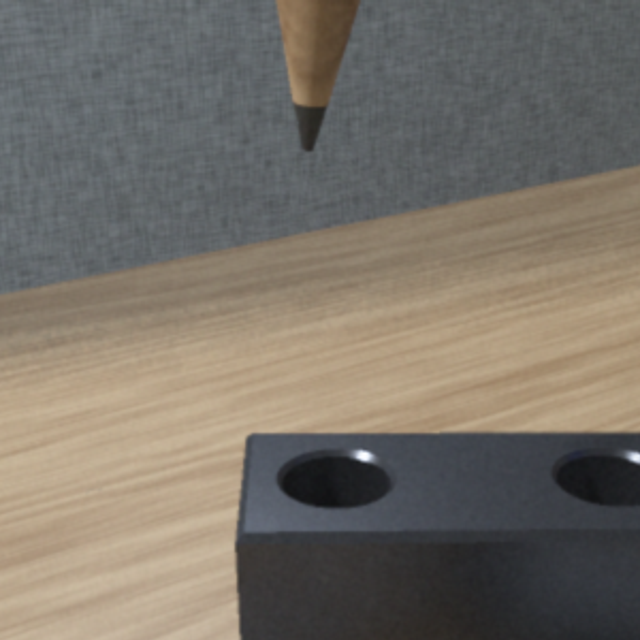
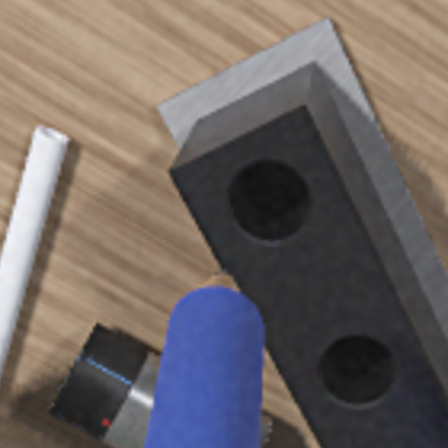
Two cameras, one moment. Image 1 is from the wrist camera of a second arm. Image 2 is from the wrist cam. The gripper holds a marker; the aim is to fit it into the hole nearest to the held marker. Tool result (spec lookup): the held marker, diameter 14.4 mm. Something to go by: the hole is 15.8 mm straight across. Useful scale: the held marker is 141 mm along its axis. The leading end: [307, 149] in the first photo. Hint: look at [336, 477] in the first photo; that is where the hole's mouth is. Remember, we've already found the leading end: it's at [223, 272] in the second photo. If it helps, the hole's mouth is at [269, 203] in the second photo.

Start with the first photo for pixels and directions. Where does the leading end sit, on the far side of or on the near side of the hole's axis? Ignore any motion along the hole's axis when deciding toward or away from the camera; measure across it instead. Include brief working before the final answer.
The first photo: leading end at [307, 149], hole at [336, 477]
The second photo: leading end at [223, 272], hole at [269, 203]
Let g be the gap along the axis, d the offset away from the first photo's camera, and s the offset to the right in the first photo
s ≈ -3.5 mm
In the first photo it looks 40.4 mm out along the axis: 0.87 g + 0.5 d + 0.01 s = 40.4
In the second photo it looks 12.8 mm out along the axis: 0.28 g - 0.65 d + 0.71 s = 12.8
Solving: g = 48.1 mm, d = -2.8 mm
So: near side
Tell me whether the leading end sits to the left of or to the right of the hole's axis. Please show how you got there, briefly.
Leading end at [307, 149], hole at [336, 477]
Gap along the axis ≈ 48.4 mm
Pushed straight in, it lands at [312, 488]
Its miss has a component of 24.4 px left
Scale that way ≈ 6.97 px/mm
Offset = 24.4 / 6.97 = 3.5 mm
So: left
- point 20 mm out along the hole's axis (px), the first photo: [336, 351]
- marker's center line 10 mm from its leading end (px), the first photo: [313, 65]
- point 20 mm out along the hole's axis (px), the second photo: [262, 232]
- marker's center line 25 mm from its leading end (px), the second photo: [215, 337]
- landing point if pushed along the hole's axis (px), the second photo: [248, 193]
